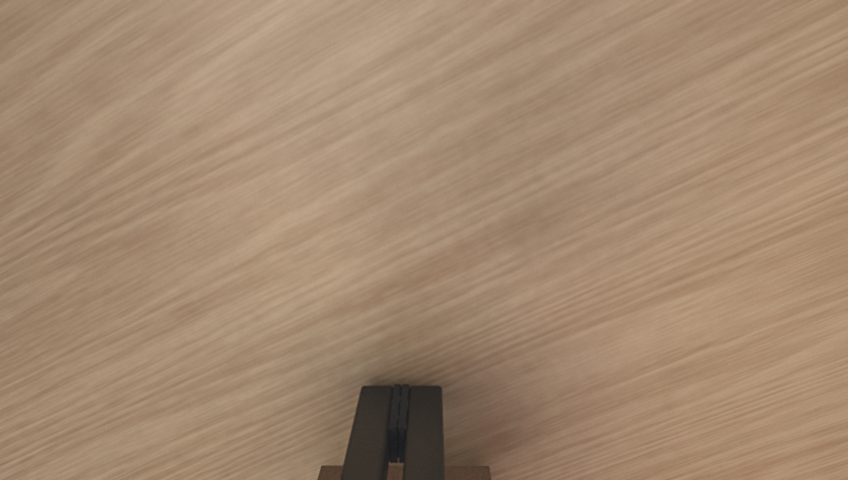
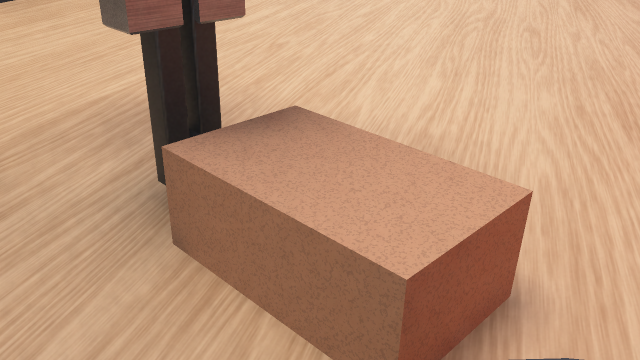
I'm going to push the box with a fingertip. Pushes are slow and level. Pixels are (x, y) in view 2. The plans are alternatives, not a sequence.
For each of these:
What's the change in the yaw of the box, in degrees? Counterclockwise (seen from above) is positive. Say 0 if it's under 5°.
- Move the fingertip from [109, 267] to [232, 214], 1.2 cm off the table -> -21
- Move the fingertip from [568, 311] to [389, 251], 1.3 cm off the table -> 0
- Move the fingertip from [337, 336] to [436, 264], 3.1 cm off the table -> 21
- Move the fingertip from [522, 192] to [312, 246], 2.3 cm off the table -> -46
